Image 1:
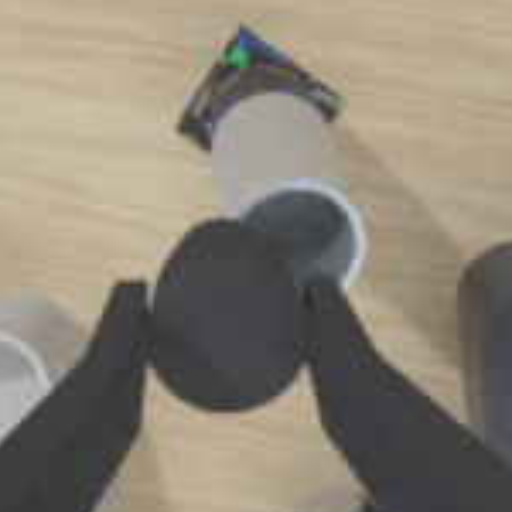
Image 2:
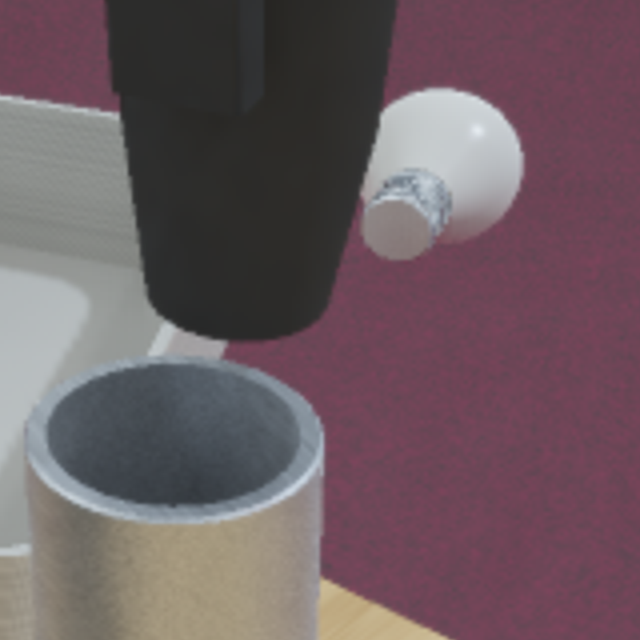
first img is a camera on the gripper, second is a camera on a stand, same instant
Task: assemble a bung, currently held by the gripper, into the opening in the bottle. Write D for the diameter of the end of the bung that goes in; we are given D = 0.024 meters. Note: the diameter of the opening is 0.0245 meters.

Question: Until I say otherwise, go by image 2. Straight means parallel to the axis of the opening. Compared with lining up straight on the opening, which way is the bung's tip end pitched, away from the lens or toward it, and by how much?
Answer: Away from the lens, 2°
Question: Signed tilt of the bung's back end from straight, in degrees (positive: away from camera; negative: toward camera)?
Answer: -2°
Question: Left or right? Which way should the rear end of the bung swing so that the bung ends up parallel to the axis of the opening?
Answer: Left
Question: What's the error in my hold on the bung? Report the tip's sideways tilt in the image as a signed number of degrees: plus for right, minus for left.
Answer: -3°
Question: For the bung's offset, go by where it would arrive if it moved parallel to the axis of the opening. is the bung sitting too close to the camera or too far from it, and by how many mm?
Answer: too far from the camera, 13.9 mm
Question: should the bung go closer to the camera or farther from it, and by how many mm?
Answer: closer to the camera, 13.9 mm
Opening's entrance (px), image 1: [296, 247]
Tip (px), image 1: [220, 262]
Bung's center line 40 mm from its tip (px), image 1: [228, 338]
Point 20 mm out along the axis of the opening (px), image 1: [305, 284]
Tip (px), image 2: [236, 291]
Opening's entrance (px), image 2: [171, 432]
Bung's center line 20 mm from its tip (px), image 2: [247, 120]
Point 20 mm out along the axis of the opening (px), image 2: [169, 259]
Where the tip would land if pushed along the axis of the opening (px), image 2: [236, 355]
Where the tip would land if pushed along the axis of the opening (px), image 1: [220, 249]
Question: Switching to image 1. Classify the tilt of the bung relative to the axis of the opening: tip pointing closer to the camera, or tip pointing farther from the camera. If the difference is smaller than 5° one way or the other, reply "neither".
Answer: neither
